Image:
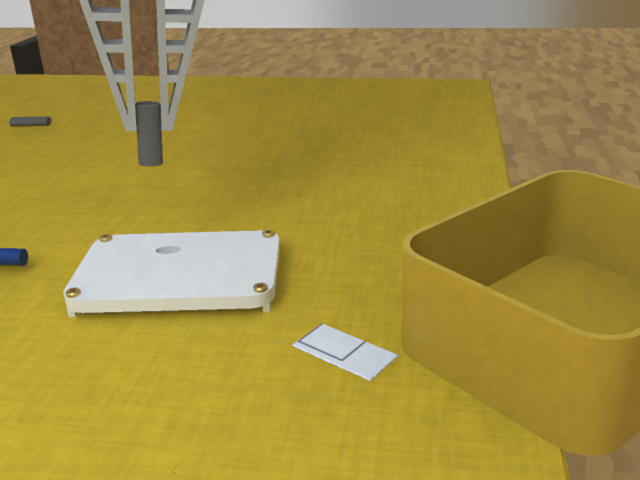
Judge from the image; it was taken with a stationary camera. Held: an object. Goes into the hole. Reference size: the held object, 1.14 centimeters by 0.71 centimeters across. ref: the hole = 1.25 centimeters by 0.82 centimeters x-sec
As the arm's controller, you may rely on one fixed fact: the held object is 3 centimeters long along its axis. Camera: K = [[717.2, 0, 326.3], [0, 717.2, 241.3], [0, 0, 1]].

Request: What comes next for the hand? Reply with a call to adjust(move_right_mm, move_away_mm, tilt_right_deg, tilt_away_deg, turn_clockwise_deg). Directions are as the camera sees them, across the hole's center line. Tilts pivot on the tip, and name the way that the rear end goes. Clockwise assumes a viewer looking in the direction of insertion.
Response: adjust(2.3, -12.5, -5, 1, 13)
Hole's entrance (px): [168, 249]
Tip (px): [150, 164]
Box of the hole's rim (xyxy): [155, 246, 181, 253]
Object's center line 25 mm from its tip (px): [148, 113]
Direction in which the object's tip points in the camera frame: [-0.06, 0.89, 0.45]
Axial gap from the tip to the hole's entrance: 40.5 mm
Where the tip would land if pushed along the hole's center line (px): [162, 239]
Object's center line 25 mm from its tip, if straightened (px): [143, 113]
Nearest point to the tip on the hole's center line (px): [157, 172]
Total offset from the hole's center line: 12.7 mm
